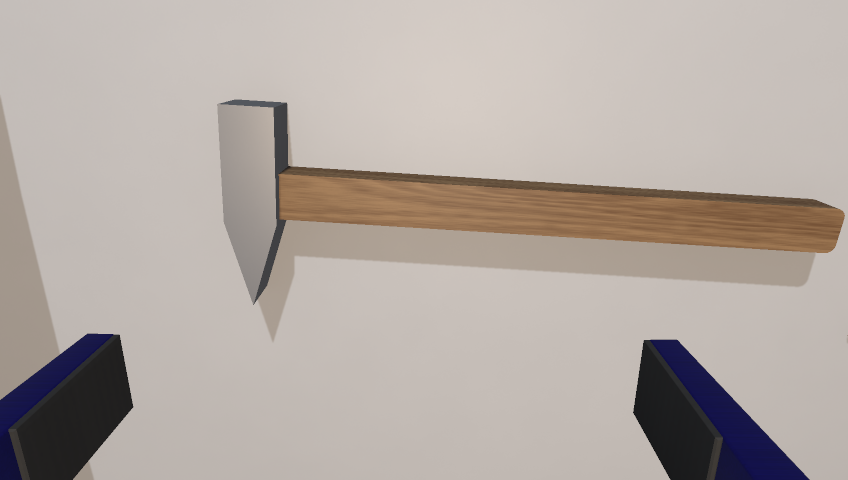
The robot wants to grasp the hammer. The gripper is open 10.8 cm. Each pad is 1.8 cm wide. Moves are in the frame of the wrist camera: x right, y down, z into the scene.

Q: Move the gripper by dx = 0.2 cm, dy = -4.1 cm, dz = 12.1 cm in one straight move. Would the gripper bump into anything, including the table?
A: No.
